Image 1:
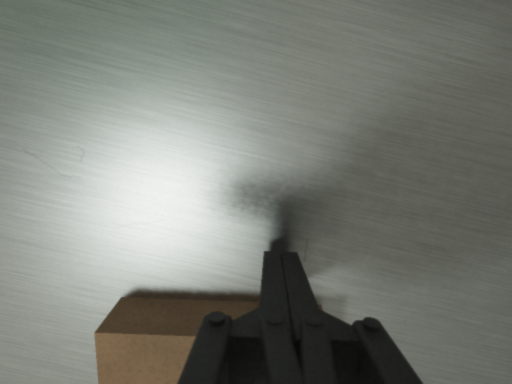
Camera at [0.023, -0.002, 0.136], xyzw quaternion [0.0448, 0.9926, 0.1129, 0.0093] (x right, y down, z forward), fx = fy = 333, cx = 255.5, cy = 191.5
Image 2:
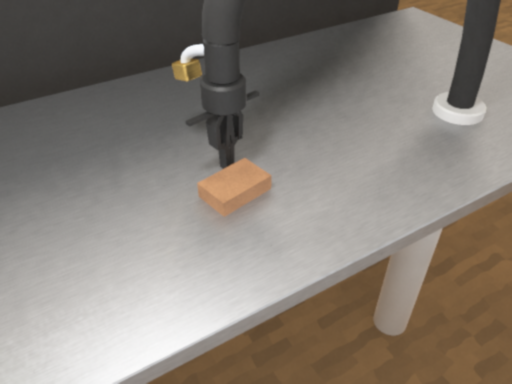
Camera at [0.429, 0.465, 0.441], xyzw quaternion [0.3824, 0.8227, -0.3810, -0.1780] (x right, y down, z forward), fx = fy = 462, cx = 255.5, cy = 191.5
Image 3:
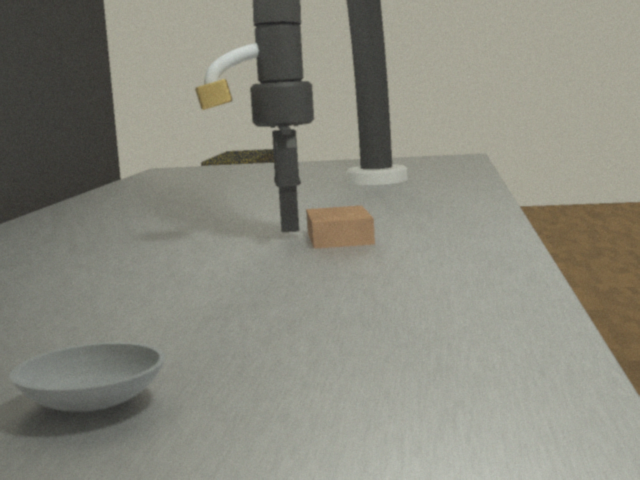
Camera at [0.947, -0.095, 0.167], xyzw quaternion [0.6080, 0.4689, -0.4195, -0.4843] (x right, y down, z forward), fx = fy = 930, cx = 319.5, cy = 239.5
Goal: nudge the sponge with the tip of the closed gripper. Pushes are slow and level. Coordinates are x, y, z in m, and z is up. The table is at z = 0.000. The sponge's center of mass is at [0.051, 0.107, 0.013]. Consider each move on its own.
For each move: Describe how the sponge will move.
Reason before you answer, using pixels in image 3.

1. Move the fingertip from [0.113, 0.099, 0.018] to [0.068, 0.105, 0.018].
Center of mass: [339, 226]
Path: [345, 231] to [340, 223]
The line of the push goes through the center of mass.
That leaves almost no lever to turn it.
Answer: It slides along with almost no turn.

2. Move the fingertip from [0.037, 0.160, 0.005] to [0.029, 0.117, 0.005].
Center of mass: [339, 226]
Path: [385, 226] to [343, 228]
Looking along the push, its line passes 0.023 m right of the center of mass.
Pushing on the right turns it counterclockwise.
Answer: It slides, and turns counterclockwise by about 25° (seen from above).
